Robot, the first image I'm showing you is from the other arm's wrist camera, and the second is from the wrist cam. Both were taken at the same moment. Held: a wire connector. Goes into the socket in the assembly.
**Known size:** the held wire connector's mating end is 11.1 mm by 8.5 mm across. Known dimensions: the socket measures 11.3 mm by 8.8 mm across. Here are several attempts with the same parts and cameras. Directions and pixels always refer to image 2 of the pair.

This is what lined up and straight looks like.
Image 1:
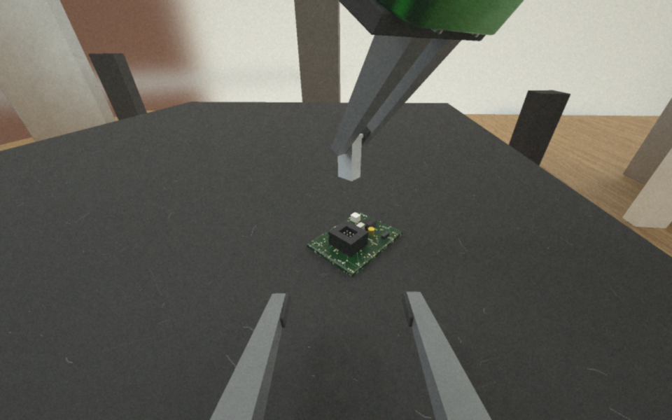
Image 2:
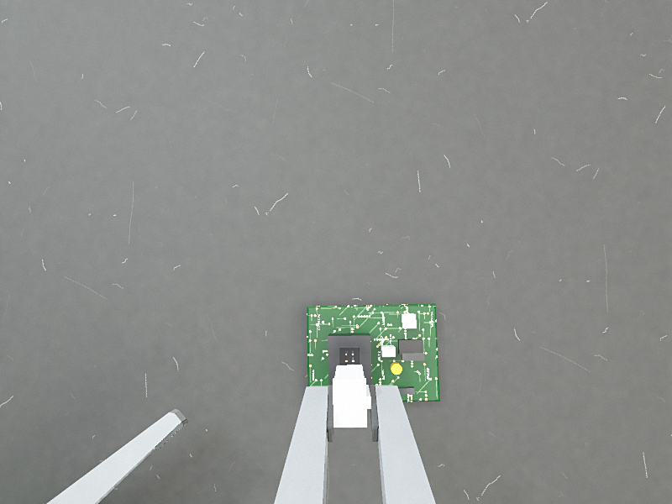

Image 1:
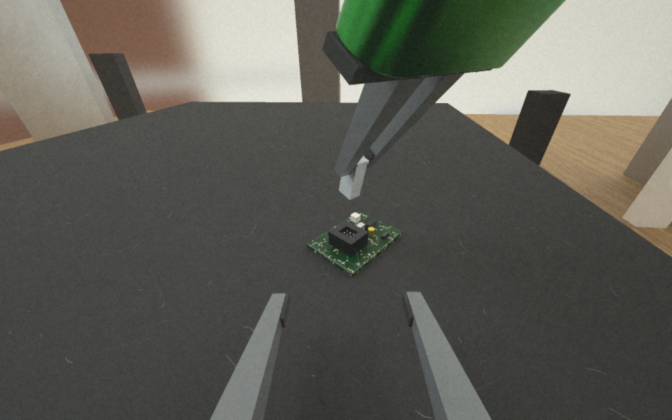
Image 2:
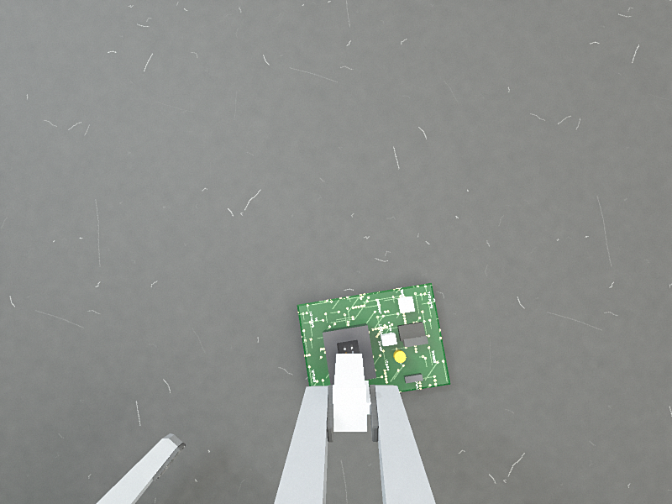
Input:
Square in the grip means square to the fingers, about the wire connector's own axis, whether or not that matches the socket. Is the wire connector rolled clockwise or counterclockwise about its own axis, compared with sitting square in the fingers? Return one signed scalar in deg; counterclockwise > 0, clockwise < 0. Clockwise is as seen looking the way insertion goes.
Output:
0
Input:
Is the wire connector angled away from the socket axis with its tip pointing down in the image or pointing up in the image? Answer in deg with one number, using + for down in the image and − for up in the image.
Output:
-13

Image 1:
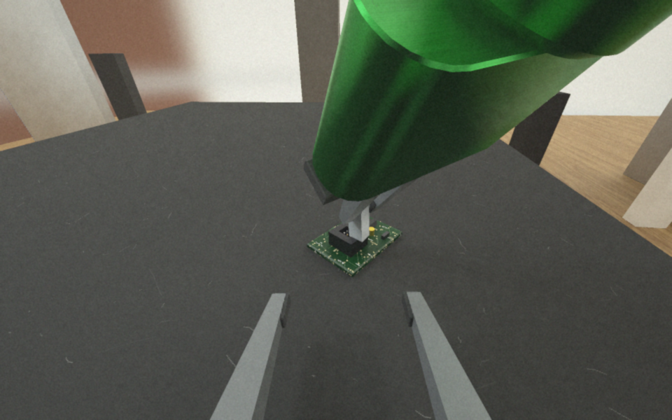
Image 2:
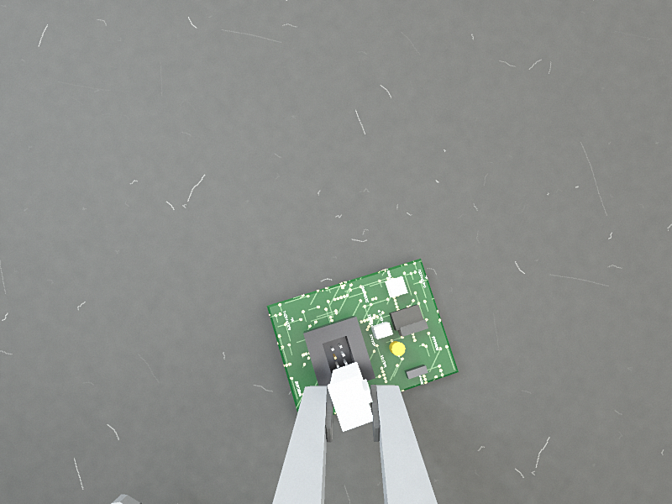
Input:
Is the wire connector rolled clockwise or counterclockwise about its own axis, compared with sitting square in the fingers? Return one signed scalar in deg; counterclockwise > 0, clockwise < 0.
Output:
18
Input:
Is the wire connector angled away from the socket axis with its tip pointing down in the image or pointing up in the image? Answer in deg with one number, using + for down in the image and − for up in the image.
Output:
-2

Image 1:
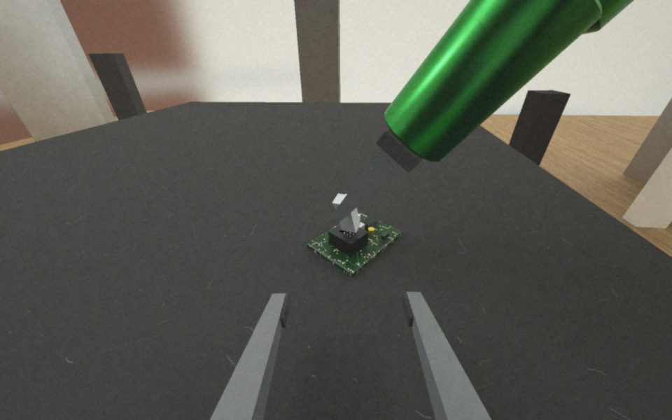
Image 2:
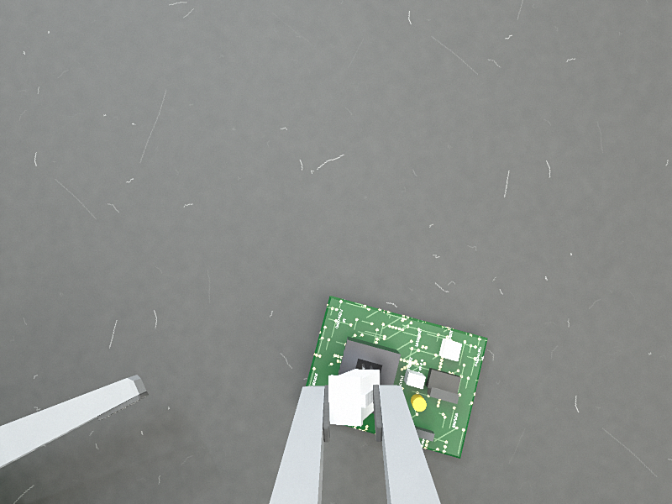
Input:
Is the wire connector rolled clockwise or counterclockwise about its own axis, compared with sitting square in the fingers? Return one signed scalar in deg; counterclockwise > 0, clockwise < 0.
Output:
-1
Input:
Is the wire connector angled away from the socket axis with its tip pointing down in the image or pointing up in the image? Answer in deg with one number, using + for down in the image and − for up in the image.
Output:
4

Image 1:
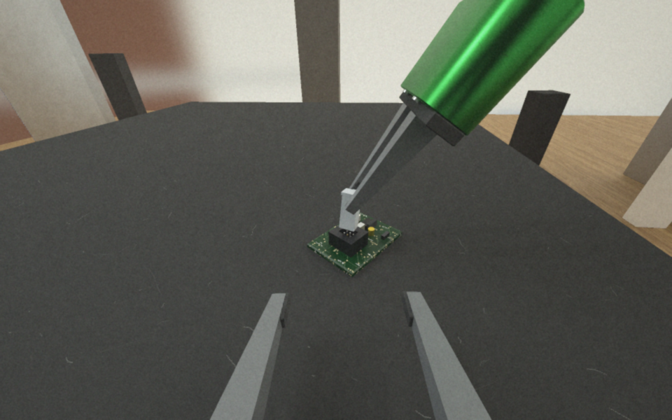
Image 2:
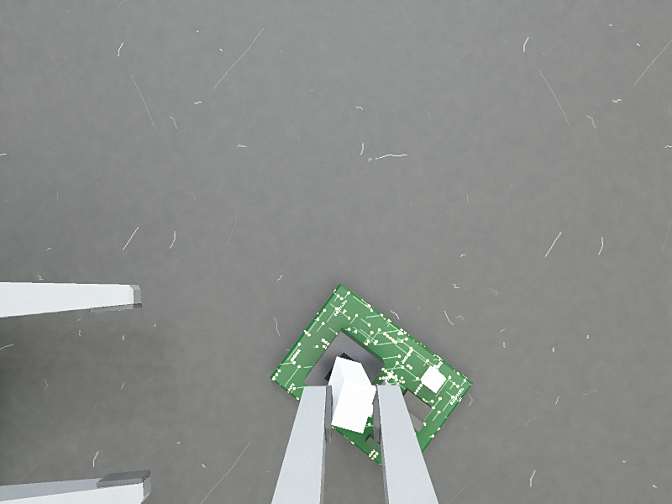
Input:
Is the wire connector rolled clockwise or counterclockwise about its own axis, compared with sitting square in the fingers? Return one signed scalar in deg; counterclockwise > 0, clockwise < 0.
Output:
-18
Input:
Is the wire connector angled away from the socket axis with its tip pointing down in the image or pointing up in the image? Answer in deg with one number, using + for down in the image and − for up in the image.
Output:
-5

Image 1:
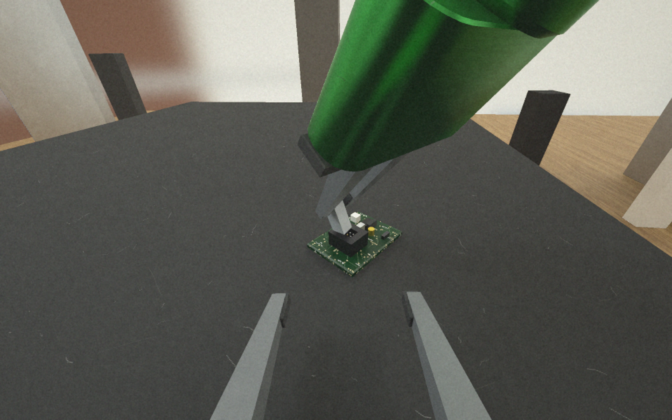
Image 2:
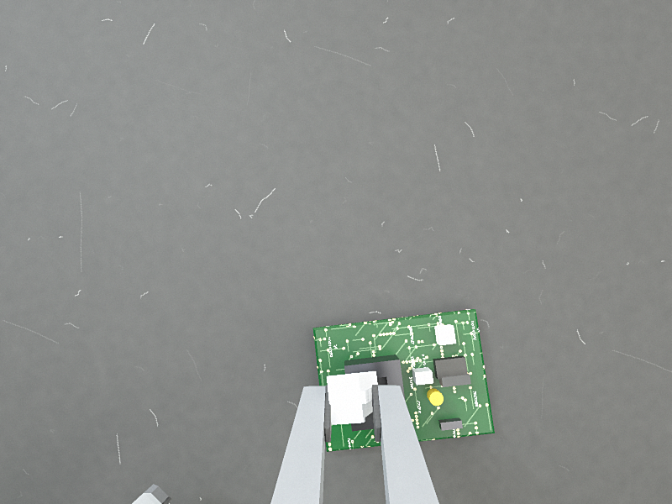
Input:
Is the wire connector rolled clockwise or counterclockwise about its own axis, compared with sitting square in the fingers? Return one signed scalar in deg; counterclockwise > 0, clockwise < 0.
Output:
5
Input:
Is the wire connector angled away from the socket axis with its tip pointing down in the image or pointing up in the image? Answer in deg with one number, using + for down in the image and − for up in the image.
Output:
7
